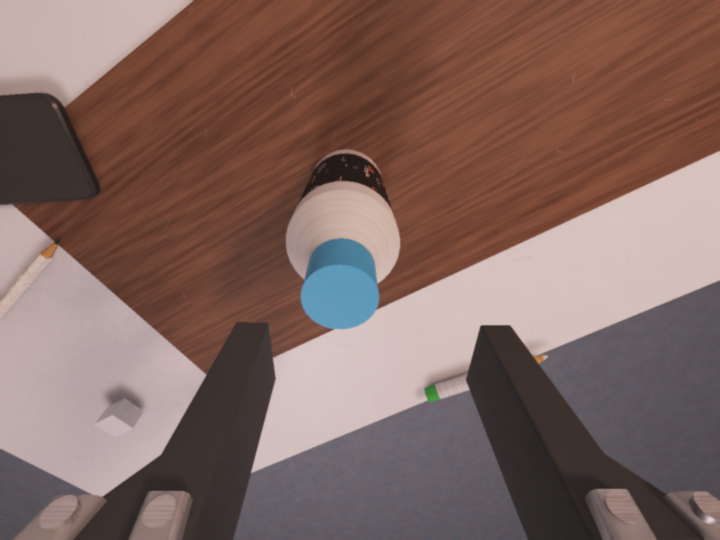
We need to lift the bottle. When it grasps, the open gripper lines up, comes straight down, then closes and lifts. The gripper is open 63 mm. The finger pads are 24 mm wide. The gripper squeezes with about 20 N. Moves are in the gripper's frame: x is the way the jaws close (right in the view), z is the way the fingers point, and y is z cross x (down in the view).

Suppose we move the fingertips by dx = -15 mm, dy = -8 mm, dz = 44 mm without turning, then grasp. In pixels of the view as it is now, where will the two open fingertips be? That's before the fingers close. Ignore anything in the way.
[256, 263] and [406, 265]

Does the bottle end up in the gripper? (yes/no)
yes

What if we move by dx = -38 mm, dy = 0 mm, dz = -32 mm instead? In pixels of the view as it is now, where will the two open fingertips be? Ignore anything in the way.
[68, 455] and [353, 454]

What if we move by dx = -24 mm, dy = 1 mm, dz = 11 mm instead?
[208, 330] and [393, 332]

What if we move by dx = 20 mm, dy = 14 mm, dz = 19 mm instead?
[340, 345] and [501, 346]

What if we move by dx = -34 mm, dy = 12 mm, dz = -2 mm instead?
[168, 383] and [364, 384]

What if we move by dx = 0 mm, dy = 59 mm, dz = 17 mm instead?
[294, 422] and [434, 423]

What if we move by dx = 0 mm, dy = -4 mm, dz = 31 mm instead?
[288, 288] and [449, 291]

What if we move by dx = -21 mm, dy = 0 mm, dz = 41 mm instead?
[243, 282] and [392, 284]
